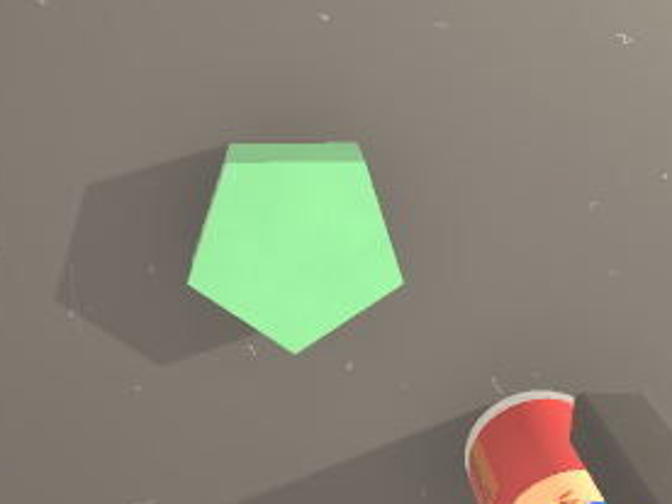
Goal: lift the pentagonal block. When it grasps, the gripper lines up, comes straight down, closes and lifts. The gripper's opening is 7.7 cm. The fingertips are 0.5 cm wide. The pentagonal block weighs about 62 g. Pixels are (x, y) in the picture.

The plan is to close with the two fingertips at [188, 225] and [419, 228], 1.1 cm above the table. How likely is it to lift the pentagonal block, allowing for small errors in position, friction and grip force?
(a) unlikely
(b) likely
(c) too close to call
b
